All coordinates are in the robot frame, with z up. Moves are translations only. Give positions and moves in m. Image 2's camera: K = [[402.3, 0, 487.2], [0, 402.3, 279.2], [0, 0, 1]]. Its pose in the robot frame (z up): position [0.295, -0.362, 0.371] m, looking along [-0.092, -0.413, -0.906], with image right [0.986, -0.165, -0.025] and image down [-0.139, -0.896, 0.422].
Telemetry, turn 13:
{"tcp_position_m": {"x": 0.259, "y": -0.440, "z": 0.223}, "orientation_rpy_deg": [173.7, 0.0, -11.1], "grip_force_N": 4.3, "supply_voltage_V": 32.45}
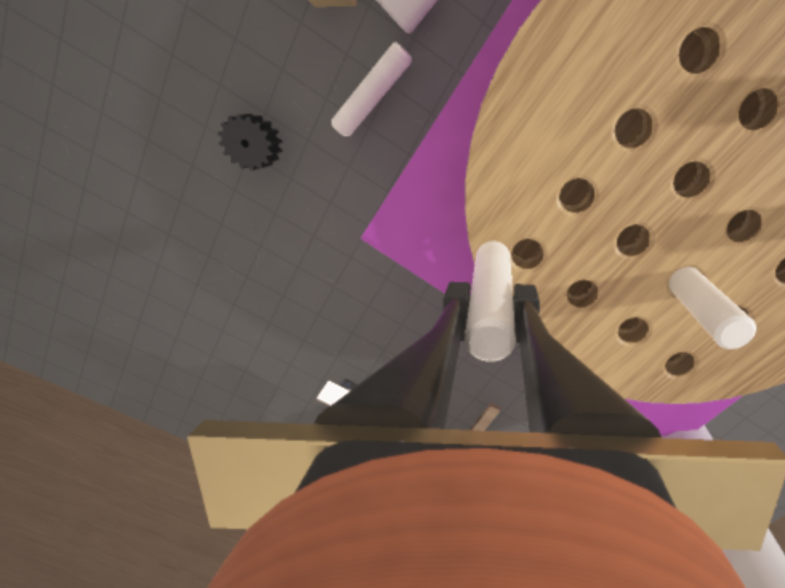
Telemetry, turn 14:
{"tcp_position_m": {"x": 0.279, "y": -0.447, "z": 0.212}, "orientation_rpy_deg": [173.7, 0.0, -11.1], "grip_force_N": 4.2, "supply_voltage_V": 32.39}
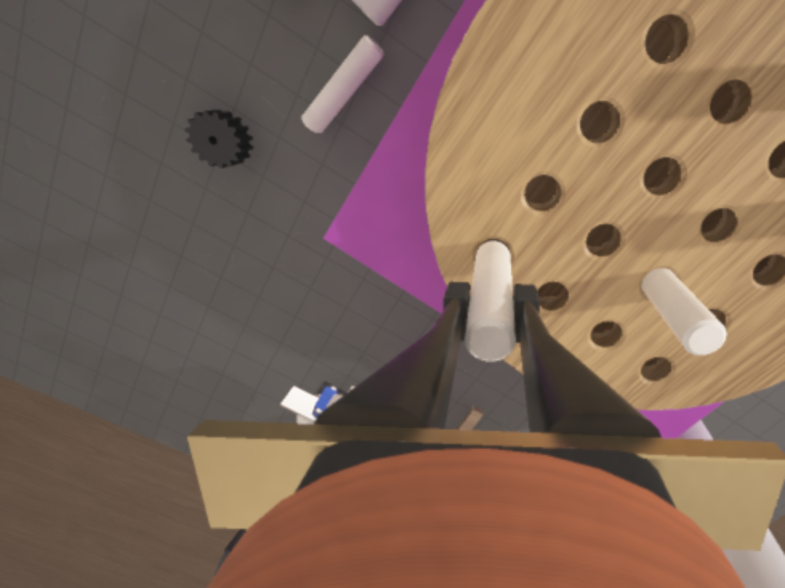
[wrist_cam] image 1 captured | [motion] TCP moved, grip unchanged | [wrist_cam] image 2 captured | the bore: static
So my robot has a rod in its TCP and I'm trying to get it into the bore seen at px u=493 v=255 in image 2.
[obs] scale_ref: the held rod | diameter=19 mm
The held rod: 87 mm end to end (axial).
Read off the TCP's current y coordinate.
-0.447 m
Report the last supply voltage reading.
32.39 V
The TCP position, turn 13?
{"x": 0.259, "y": -0.440, "z": 0.223}
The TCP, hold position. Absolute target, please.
{"x": 0.279, "y": -0.447, "z": 0.212}
